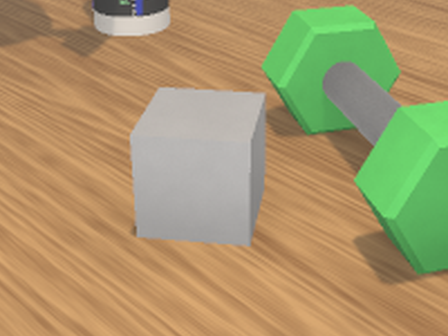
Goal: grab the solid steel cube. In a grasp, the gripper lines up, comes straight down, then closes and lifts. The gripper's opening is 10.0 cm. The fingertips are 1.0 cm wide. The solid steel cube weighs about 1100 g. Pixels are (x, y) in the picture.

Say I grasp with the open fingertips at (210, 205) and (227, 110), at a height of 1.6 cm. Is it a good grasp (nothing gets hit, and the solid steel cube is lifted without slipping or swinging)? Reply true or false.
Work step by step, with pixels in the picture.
Way in: a finger hits the solid steel cube at (197, 134).
Answer: false
